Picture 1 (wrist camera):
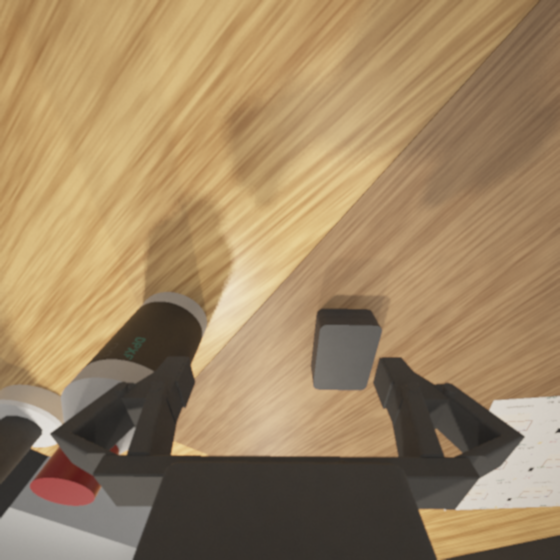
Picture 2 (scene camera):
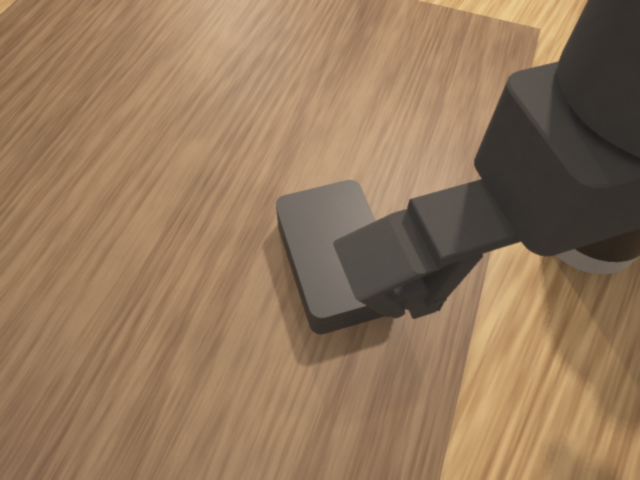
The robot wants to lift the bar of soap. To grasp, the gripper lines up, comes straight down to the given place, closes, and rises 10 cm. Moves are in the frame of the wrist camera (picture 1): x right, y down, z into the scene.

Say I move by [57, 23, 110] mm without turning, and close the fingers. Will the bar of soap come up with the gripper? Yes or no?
Yes
